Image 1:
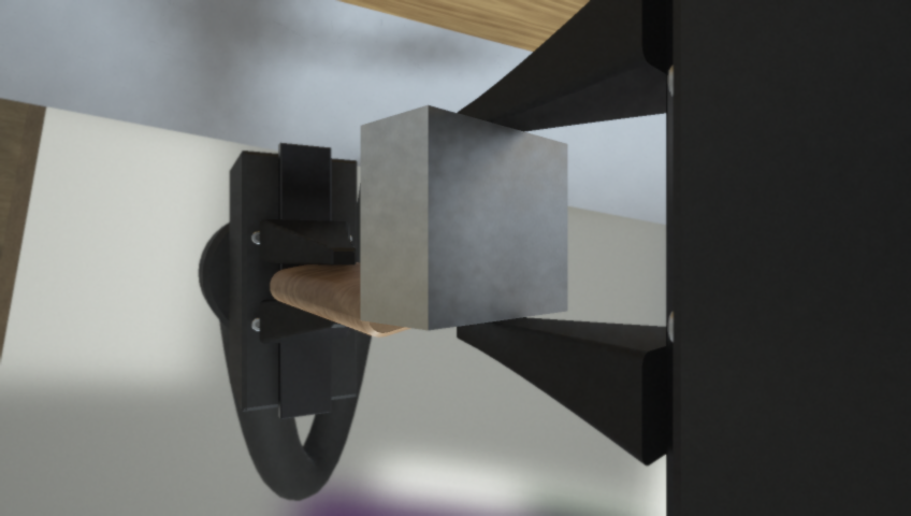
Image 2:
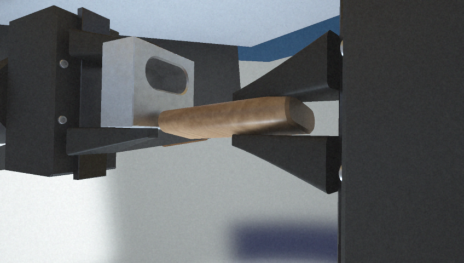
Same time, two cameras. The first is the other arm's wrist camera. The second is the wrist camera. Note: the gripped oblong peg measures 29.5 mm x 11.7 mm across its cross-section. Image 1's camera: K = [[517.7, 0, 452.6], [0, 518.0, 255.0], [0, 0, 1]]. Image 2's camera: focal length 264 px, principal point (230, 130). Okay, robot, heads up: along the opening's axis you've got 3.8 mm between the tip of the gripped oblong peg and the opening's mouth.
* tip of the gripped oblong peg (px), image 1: (415, 305)
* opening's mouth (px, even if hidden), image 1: (436, 199)
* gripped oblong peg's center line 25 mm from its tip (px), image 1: (369, 294)
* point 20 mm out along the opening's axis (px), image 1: (387, 204)
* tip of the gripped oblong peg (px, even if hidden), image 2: (178, 125)
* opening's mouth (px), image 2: (169, 76)
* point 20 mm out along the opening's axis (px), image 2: (199, 73)
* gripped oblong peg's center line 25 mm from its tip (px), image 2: (212, 122)
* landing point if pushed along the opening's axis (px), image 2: (172, 125)
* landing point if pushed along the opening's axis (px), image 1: (425, 306)
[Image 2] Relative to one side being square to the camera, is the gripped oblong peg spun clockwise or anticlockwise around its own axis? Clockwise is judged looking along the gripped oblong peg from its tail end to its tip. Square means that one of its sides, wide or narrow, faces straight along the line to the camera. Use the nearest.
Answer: clockwise
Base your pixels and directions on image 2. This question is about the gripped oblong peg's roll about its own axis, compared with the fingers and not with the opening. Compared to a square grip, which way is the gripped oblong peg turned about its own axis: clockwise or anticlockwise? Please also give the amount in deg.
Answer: 11° clockwise
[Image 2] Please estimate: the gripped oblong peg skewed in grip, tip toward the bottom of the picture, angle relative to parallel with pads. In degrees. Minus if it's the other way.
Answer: +3
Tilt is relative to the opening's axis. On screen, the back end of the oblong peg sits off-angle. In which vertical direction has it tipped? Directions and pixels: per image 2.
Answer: Up
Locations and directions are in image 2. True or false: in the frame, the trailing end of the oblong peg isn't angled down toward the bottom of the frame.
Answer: True
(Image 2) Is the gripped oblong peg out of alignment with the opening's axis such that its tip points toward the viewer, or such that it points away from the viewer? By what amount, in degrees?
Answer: 8° away
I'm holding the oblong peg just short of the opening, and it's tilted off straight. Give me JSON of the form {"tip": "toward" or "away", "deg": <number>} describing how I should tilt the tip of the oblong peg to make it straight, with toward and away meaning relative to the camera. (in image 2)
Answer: {"tip": "toward", "deg": 8}
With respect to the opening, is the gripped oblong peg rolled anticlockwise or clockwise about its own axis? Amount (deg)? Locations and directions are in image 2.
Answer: 11° clockwise
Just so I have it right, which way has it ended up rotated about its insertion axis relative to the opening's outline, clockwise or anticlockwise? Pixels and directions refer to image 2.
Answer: Clockwise
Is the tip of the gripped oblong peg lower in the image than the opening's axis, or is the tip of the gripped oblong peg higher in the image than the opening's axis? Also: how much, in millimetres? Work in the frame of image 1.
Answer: 26.6 mm lower
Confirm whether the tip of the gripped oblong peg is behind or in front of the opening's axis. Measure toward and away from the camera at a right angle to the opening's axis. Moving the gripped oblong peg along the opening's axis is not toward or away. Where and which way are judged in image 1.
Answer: in front
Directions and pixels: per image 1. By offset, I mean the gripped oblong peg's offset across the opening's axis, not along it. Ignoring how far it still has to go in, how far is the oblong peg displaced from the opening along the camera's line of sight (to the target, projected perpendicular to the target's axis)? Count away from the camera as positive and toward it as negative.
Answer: -3.8 mm
